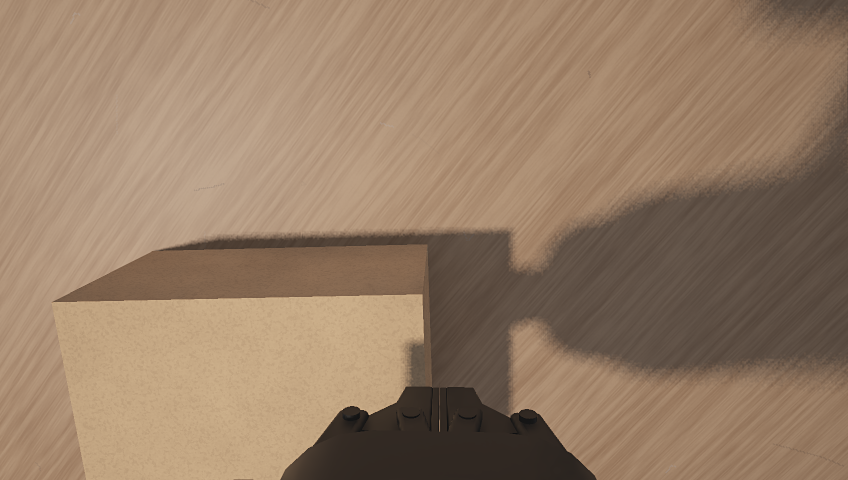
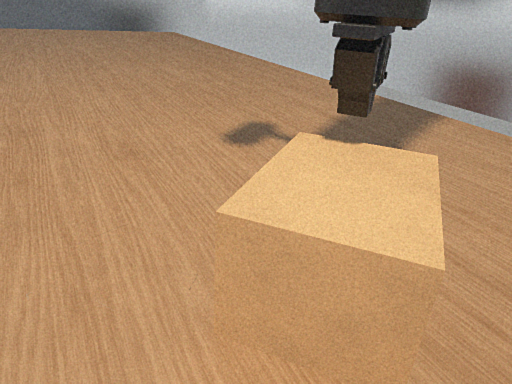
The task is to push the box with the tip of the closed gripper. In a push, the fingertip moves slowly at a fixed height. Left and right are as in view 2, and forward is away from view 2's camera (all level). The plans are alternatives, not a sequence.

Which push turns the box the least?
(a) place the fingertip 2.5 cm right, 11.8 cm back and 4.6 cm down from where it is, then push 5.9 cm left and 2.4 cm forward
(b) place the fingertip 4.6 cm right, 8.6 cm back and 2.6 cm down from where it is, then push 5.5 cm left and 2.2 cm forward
(b)

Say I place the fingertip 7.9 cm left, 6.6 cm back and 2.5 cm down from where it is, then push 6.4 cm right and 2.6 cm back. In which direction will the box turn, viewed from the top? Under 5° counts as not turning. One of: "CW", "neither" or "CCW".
CCW

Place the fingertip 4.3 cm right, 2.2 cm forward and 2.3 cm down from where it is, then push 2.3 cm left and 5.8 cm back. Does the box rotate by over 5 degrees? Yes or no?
Yes

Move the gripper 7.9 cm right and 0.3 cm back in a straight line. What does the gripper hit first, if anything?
Nothing

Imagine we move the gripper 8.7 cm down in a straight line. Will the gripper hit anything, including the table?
Yes.
